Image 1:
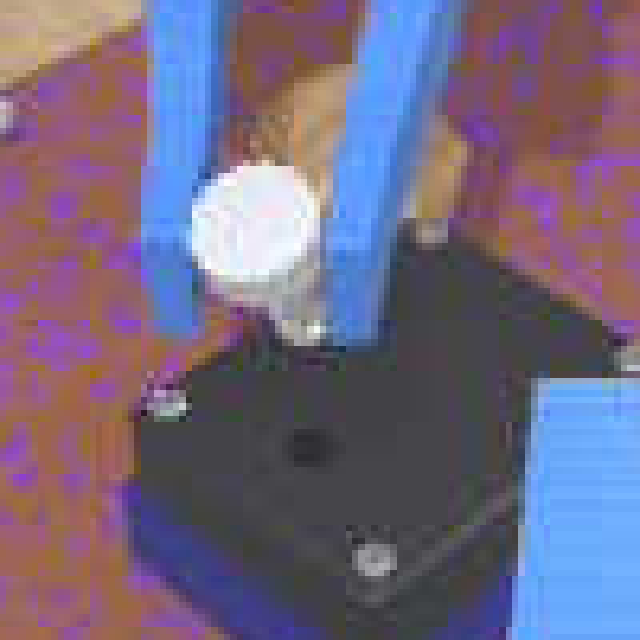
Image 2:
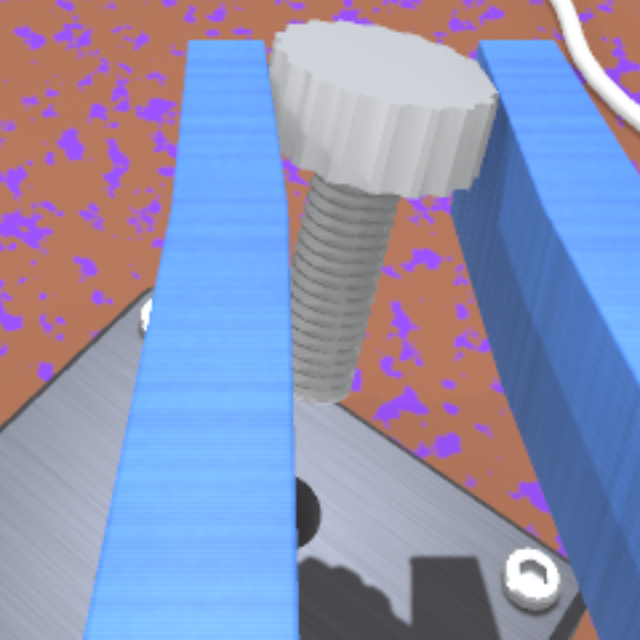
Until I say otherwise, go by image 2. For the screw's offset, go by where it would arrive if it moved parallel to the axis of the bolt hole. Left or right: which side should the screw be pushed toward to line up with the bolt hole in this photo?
left
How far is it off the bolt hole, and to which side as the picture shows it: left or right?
1.1 mm to the right
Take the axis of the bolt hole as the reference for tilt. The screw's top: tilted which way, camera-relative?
Away from the camera.
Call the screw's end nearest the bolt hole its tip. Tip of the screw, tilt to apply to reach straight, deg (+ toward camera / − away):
-23°
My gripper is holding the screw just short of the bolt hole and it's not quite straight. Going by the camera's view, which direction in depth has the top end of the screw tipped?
Away from the camera
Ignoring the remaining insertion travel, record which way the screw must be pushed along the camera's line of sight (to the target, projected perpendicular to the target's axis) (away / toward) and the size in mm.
Away, 1.2 mm
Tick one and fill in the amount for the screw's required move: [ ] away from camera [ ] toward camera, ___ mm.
Away from camera, 1.2 mm
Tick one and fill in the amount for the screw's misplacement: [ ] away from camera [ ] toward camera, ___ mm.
Toward camera, 1.2 mm
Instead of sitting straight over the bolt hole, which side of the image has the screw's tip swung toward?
Left
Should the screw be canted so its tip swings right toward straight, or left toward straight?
Right
